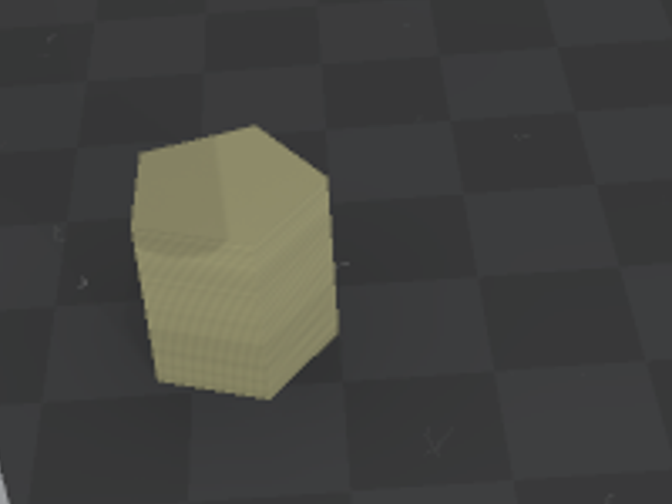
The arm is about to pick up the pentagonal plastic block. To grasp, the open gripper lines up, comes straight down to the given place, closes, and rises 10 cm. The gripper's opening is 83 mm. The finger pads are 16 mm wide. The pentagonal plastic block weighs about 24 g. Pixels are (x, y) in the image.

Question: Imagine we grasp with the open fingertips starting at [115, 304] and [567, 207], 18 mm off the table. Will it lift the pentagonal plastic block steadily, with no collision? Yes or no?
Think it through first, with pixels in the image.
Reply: Way in: clear.
The fingers overlap it by 17 mm from their tips.
Width at the pads: 32 mm
Once gripped, the pads press on it head-on.
Weight: about 24 g
Center of mass: [231, 263], 5 mm horizontally from the middle of where it's gripped
The pads can hold that.
Answer: Yes
